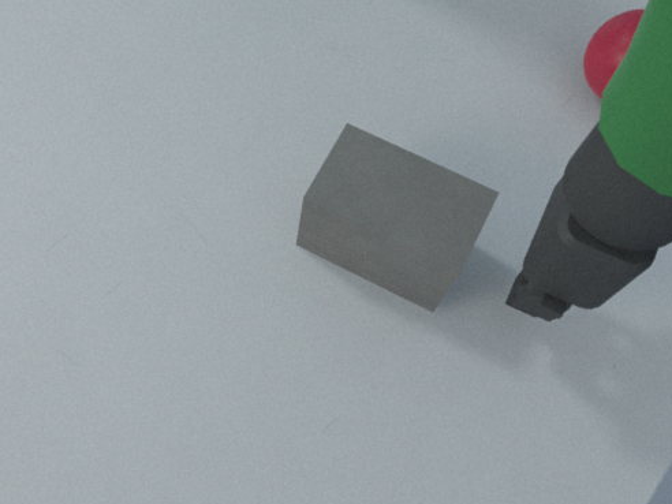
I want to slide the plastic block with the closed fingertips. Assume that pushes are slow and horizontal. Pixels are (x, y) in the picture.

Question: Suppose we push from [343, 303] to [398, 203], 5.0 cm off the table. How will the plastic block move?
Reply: It slides along with almost no turn.
